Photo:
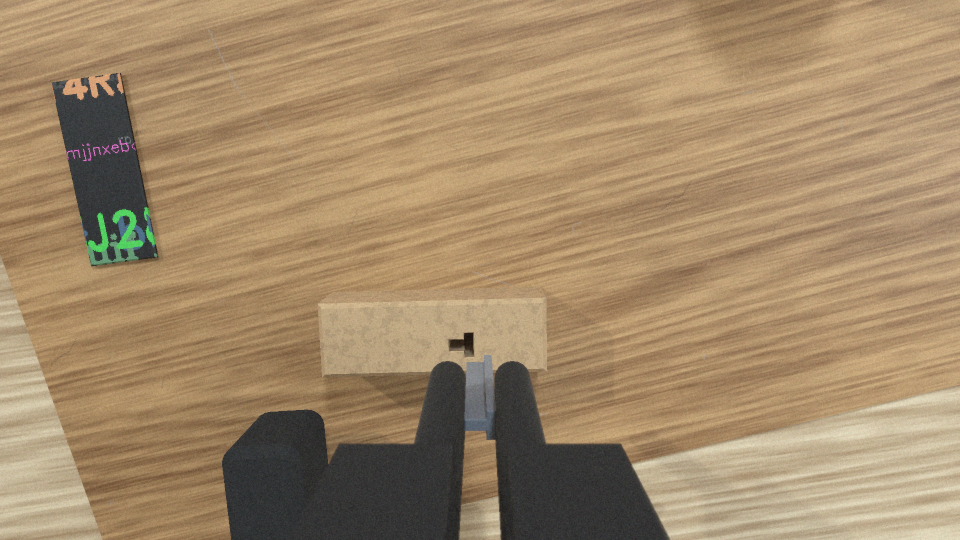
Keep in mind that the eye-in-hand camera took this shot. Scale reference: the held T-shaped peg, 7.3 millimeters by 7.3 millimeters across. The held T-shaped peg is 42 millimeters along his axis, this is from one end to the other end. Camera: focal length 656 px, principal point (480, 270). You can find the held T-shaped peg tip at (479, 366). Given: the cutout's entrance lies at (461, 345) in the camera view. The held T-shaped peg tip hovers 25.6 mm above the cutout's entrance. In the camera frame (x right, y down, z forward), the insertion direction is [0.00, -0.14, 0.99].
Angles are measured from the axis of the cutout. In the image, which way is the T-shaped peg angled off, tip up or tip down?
Tip up

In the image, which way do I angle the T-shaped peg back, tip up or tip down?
Tip down

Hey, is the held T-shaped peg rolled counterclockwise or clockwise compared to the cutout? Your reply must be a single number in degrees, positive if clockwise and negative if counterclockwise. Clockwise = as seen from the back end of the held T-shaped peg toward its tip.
+2

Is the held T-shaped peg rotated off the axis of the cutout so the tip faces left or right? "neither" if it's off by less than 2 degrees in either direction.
neither

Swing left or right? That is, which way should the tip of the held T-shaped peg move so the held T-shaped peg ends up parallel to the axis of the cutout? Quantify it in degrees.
0 degrees
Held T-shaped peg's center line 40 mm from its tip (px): (480, 422)
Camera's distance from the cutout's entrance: 22.0 cm
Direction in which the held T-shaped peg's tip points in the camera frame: [-0.01, -0.18, 0.98]
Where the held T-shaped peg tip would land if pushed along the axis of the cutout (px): (479, 344)
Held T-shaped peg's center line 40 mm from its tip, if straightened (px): (478, 415)
